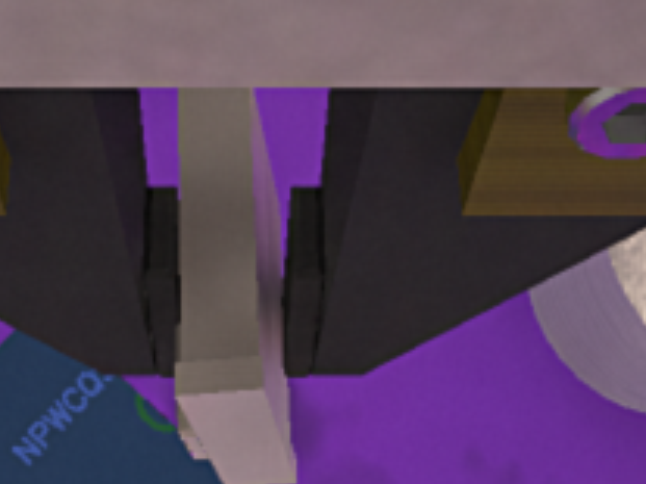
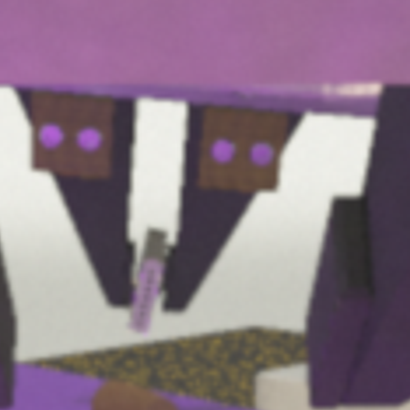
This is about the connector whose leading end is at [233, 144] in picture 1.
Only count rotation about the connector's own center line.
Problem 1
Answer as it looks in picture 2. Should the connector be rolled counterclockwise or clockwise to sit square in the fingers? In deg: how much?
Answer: counterclockwise, 9°

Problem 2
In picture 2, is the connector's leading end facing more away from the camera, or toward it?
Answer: toward
